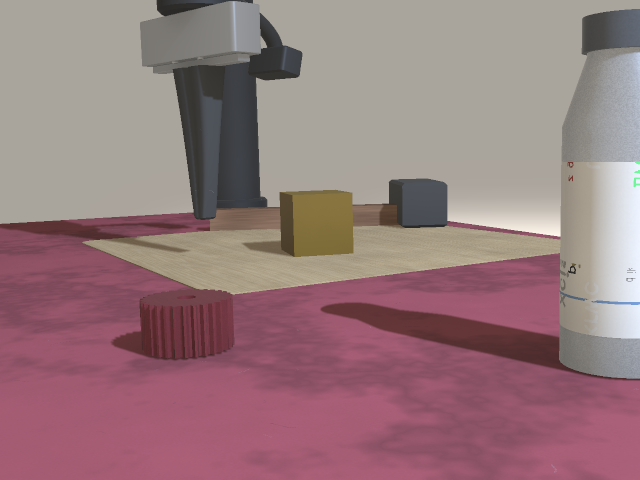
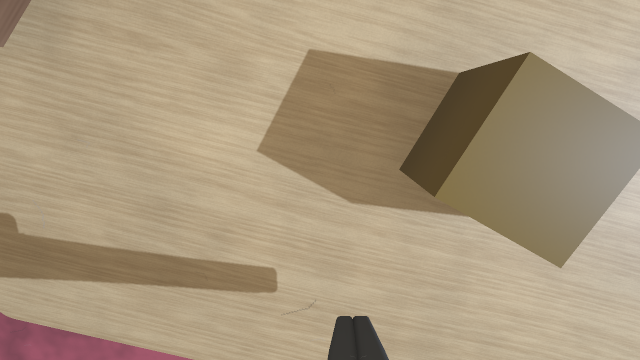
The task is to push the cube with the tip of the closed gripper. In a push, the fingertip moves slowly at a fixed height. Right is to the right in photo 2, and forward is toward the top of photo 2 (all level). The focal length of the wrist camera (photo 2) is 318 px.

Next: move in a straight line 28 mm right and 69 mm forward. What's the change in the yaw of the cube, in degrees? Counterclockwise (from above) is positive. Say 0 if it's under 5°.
-23

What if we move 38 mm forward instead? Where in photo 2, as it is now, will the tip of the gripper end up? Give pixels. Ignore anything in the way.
(354, 241)

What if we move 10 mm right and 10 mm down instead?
(372, 313)

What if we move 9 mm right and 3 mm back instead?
(373, 333)
